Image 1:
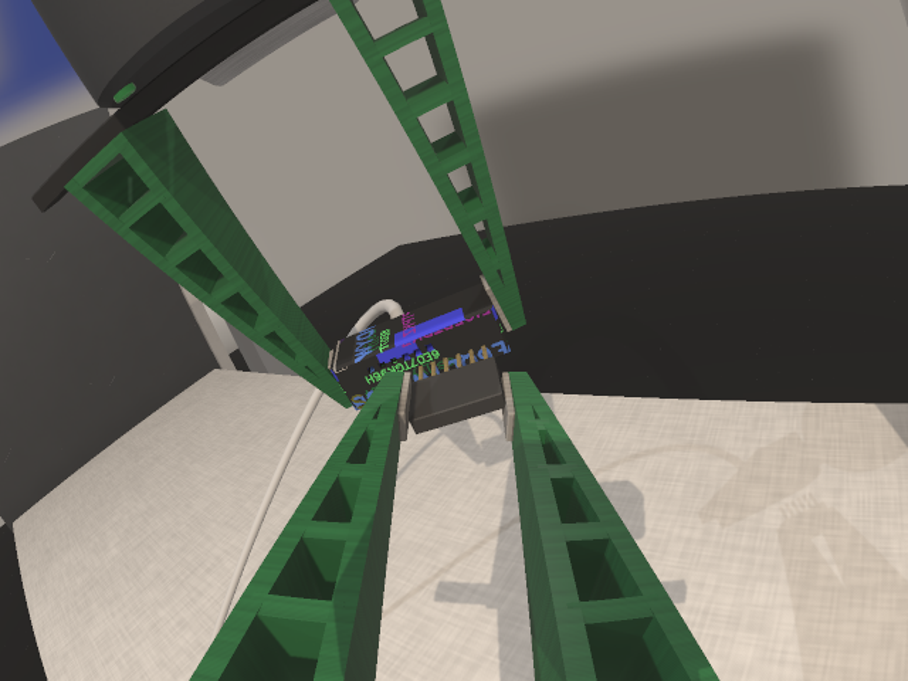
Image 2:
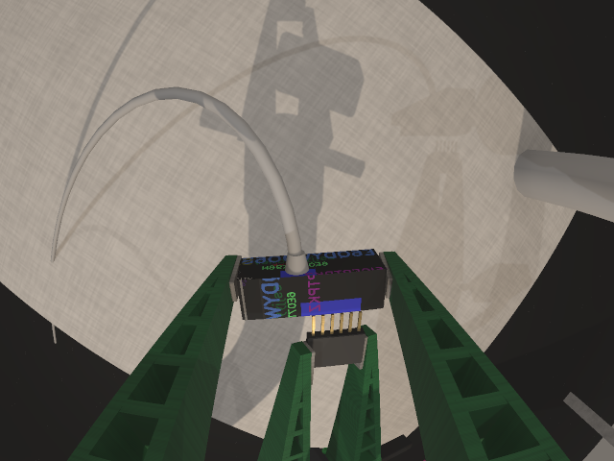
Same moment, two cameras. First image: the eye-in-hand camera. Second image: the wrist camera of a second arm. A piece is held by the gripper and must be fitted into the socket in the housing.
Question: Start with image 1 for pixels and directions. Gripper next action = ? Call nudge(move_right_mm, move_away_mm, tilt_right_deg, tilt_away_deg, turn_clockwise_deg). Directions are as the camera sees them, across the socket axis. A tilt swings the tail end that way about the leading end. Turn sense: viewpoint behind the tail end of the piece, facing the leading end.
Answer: nudge(-14.0, 1.9, 3, 0, -2)

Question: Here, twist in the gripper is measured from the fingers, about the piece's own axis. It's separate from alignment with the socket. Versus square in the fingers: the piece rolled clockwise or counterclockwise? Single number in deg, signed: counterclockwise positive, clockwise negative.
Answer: 19
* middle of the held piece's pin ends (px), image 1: (452, 357)
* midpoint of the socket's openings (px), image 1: (400, 359)
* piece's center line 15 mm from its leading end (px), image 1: (455, 391)
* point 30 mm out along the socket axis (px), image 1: (401, 429)
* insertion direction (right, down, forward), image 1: [-0.10, -0.49, 0.86]
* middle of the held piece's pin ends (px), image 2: (337, 313)
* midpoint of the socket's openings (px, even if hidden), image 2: (299, 309)
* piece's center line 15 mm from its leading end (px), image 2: (335, 345)
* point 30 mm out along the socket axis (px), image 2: (302, 371)
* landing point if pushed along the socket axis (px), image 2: (337, 302)
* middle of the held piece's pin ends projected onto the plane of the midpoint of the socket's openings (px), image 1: (450, 348)

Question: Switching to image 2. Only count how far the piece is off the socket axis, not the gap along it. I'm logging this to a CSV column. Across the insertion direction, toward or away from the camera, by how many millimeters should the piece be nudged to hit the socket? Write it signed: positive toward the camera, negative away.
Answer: 4.0

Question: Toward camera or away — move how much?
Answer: 4.0 mm toward the camera.
